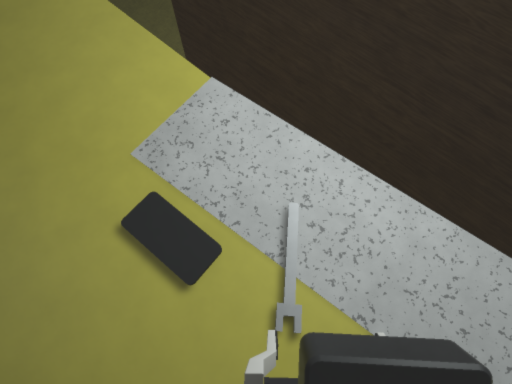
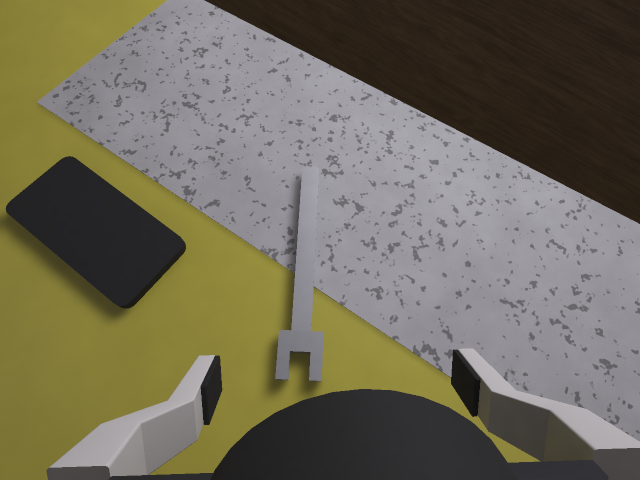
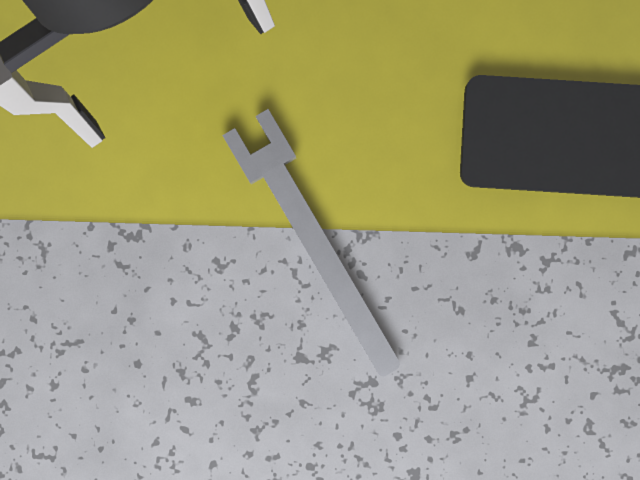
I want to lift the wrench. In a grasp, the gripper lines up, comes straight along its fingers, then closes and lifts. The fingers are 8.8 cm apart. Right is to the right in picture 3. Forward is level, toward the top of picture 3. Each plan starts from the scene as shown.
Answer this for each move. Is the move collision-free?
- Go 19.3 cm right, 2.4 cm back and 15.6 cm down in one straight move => No
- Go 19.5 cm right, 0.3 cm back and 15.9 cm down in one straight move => No
